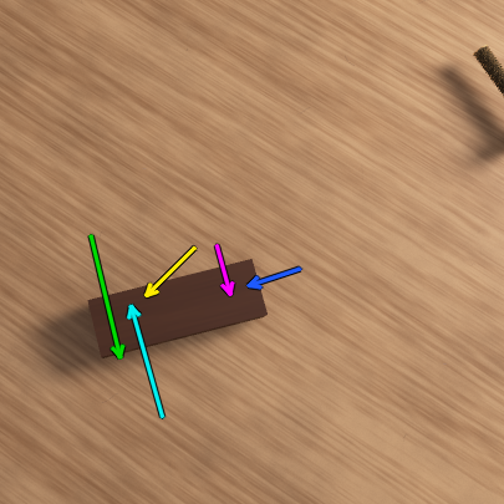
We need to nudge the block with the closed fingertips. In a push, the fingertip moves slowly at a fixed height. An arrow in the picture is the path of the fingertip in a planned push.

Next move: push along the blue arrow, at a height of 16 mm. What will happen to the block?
It slides along with almost no turn.
